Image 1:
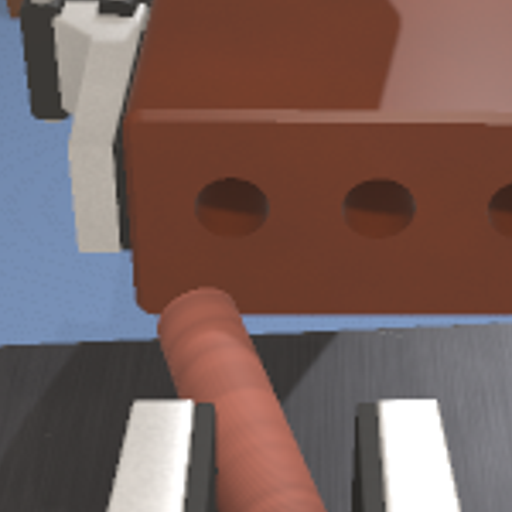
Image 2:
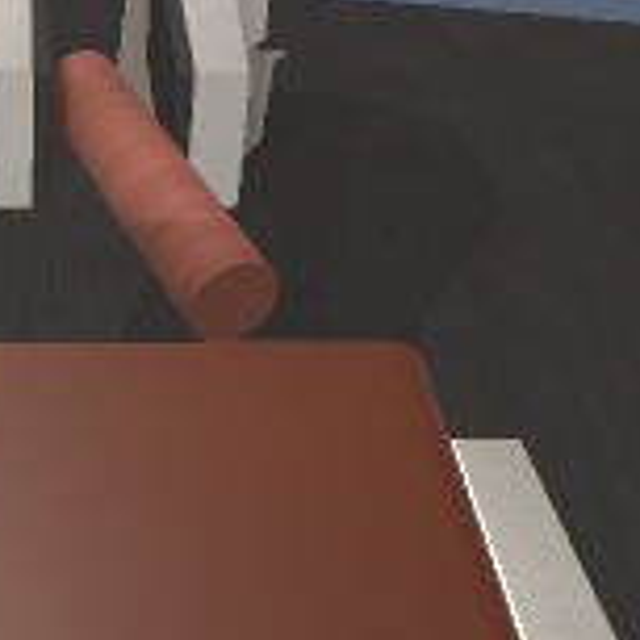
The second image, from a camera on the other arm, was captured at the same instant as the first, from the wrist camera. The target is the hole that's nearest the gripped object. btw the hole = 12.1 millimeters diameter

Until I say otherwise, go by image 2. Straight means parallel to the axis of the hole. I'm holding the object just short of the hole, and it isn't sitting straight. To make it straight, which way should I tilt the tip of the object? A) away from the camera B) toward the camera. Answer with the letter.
B
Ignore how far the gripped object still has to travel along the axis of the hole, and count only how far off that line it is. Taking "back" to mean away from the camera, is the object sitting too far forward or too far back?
too far back
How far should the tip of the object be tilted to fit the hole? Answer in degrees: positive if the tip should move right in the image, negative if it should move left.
-19°
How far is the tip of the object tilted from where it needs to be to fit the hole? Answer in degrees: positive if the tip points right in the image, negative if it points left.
+19°
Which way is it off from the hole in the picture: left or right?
Right
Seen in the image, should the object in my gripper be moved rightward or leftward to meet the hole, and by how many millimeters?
Leftward, 3.4 mm
